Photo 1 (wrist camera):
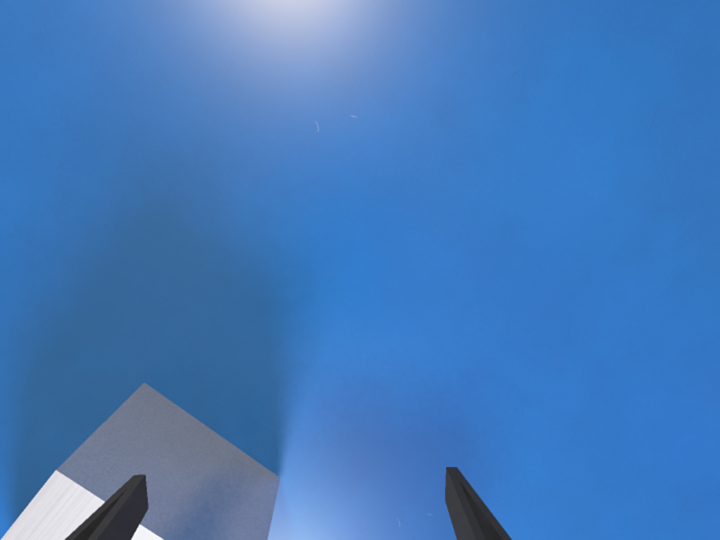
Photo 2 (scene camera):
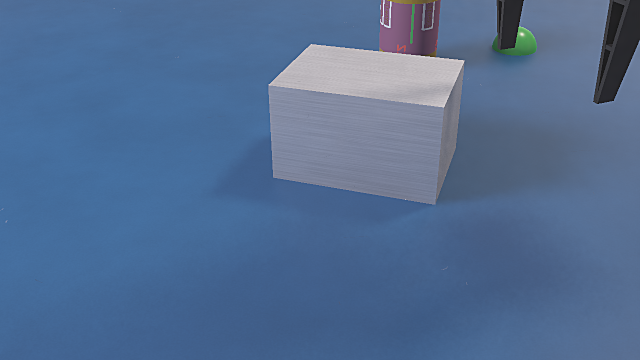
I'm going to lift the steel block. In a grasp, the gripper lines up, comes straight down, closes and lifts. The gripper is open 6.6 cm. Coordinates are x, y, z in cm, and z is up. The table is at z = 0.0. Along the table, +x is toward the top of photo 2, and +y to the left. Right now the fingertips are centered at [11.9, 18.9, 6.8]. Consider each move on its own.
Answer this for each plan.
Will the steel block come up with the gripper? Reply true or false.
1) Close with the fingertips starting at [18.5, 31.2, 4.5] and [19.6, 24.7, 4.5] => false
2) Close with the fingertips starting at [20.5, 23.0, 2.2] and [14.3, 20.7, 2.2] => false
